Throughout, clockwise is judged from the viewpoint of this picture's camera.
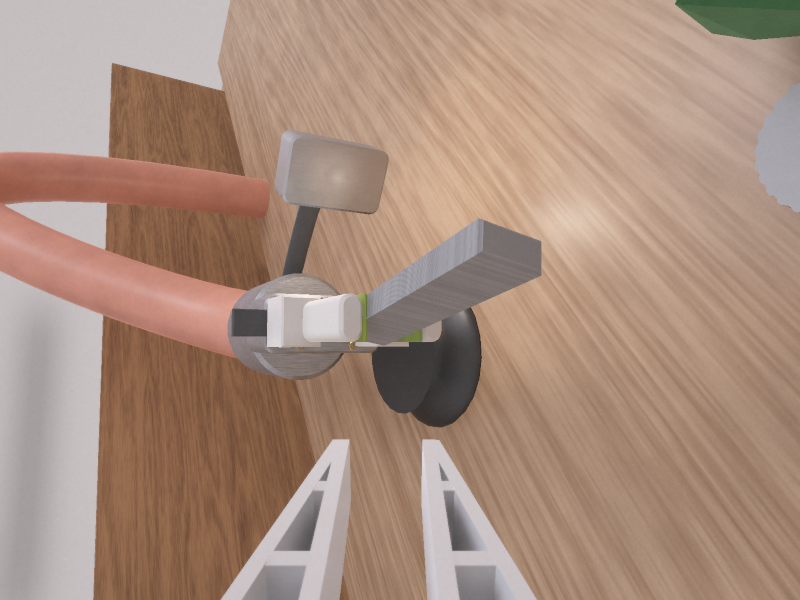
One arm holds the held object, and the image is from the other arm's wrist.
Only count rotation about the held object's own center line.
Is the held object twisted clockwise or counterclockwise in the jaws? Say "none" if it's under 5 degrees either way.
clockwise
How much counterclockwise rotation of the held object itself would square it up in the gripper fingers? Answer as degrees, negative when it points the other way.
12
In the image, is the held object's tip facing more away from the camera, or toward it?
toward
